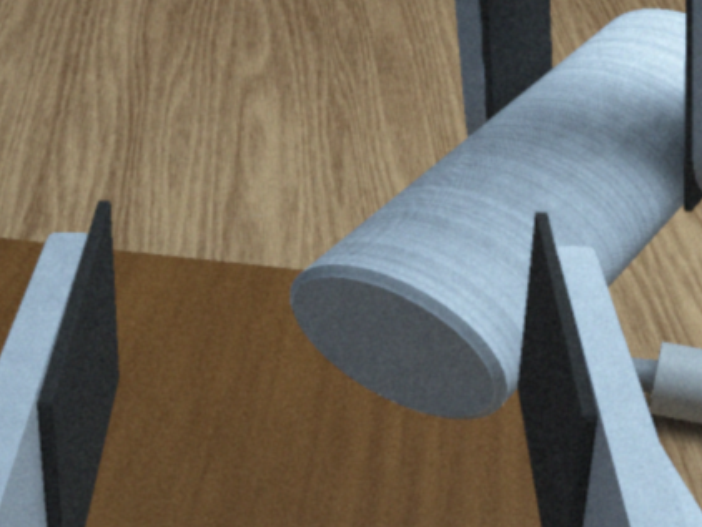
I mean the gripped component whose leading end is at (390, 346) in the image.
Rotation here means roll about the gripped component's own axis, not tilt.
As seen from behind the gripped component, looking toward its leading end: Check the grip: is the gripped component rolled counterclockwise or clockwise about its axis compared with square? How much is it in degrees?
16° counterclockwise

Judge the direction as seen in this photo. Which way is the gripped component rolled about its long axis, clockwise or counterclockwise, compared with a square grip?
Clockwise

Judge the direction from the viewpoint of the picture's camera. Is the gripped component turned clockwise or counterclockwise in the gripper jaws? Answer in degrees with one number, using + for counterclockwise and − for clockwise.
-16

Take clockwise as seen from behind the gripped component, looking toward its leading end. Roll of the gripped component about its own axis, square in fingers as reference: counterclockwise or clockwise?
Counterclockwise
